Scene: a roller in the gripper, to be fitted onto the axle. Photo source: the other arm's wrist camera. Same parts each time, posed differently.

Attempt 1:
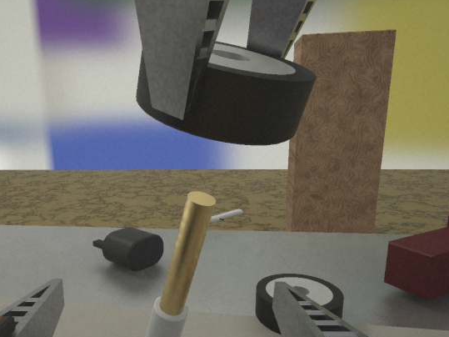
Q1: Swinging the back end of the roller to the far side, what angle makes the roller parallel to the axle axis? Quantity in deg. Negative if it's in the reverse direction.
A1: +2.4
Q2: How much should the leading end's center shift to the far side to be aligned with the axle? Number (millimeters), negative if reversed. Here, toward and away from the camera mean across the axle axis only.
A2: -1.5

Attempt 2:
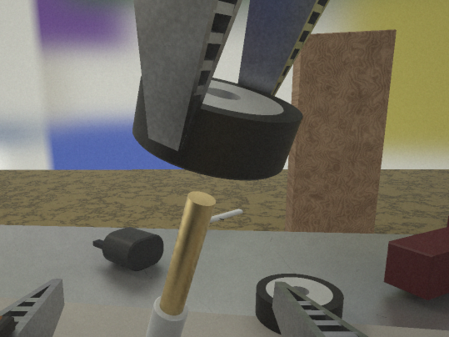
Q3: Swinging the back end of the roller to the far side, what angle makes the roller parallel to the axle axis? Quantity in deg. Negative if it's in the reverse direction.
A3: +0.1
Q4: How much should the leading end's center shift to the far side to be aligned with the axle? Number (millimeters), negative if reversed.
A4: -2.0

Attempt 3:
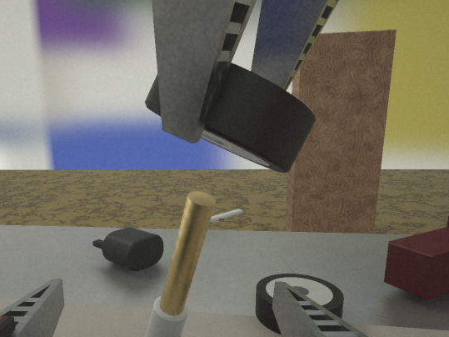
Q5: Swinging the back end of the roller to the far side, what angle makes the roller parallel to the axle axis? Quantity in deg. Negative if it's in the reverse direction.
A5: -21.2
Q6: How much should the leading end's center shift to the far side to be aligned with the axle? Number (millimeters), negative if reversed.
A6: -0.4

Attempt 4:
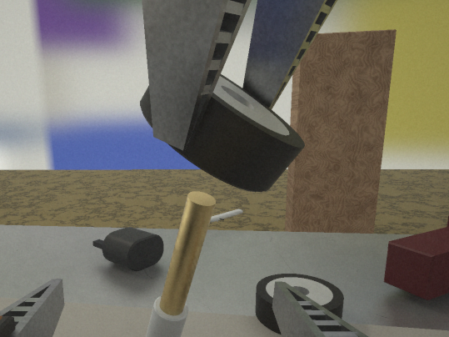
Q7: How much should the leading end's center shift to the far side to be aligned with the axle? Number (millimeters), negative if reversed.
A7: -1.9

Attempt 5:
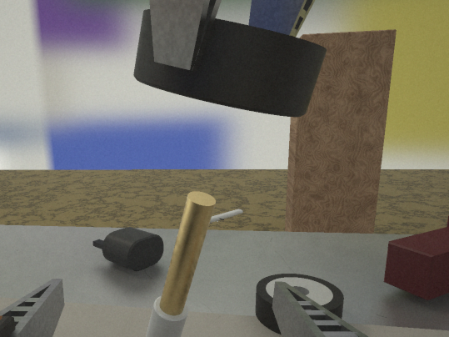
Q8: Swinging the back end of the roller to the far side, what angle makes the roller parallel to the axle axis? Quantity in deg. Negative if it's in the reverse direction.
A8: -6.9
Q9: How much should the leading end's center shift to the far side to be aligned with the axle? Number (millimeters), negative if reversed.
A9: +3.7

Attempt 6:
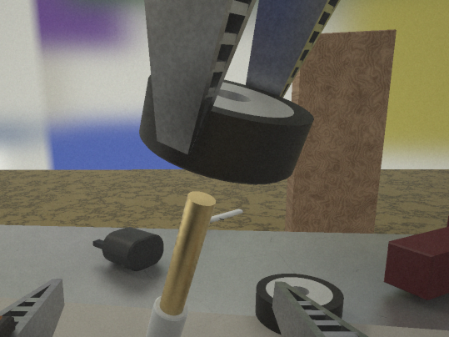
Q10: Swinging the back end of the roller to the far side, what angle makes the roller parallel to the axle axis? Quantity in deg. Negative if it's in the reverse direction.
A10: 0.0
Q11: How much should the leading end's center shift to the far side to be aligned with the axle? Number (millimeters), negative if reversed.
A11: 0.0
